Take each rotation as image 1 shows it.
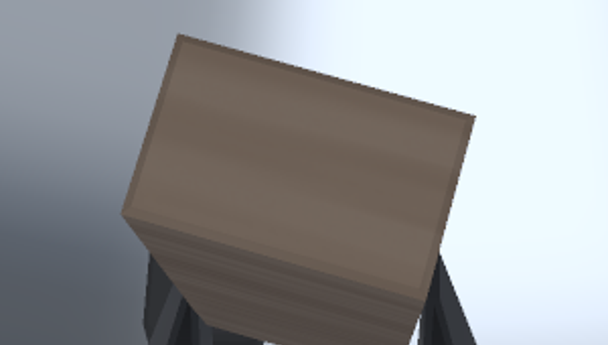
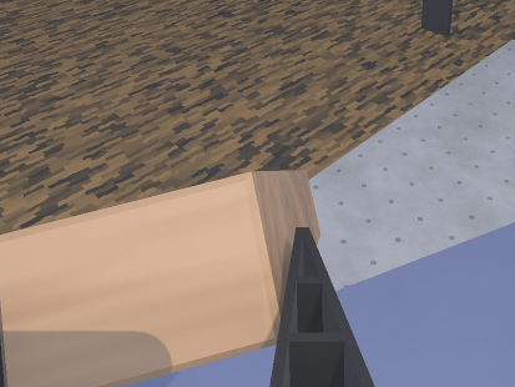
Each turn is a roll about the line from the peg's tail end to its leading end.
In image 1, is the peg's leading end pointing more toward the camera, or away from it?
Toward
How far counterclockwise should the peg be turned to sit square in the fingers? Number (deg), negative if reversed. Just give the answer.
14
